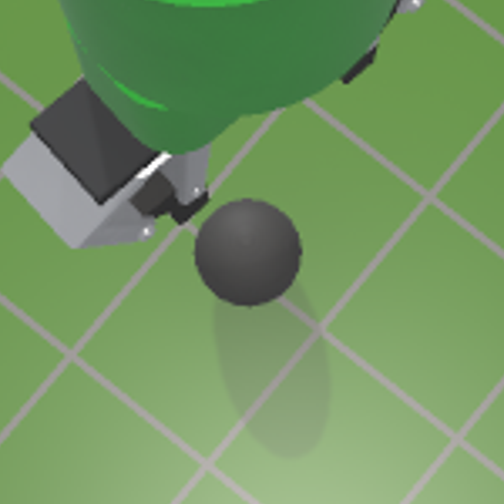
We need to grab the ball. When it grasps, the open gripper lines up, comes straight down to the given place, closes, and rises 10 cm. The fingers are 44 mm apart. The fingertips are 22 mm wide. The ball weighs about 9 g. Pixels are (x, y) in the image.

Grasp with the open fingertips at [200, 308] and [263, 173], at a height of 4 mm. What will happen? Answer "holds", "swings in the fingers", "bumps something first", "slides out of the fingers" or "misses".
holds
